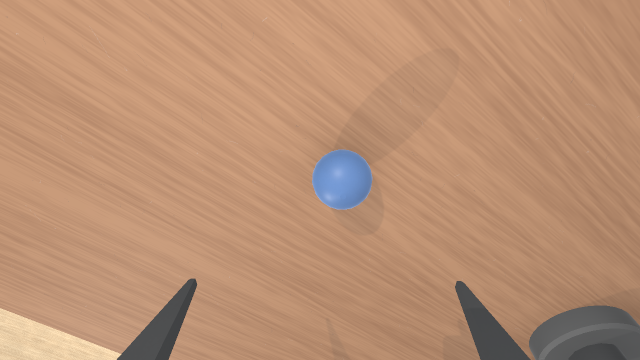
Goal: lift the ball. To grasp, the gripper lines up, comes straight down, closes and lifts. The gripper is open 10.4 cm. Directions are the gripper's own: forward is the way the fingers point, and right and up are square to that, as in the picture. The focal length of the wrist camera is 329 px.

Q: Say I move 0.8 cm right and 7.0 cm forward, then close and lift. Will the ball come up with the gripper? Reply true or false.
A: false

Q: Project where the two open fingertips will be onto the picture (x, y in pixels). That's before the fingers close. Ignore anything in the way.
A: [251, 187] and [430, 187]

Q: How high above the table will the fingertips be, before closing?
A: 3.2 cm
